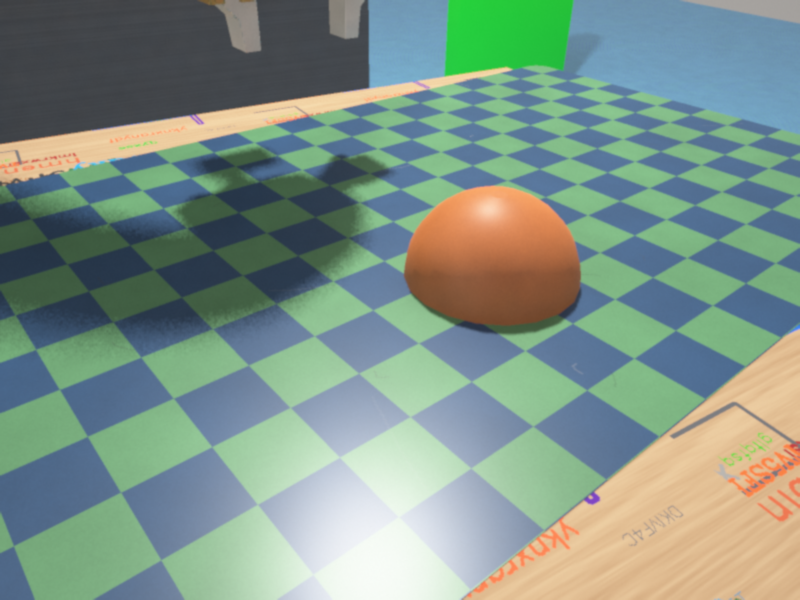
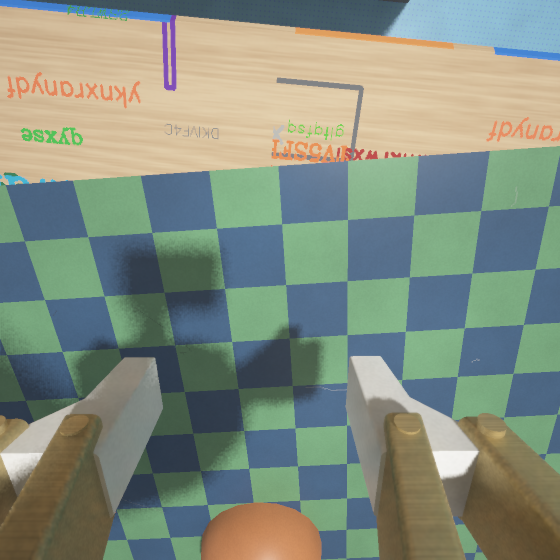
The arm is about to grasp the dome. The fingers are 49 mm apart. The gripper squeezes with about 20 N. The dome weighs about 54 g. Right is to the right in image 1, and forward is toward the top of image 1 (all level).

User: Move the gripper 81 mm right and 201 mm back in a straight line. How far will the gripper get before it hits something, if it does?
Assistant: All the way
